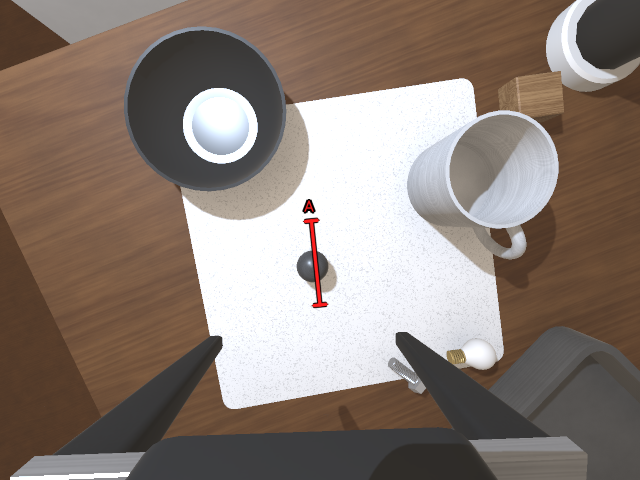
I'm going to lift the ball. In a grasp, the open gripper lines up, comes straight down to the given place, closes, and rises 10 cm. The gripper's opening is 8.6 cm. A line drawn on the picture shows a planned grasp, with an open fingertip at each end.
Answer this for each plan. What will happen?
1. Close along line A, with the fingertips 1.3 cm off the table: It's held firmly, and lifts cleanly.
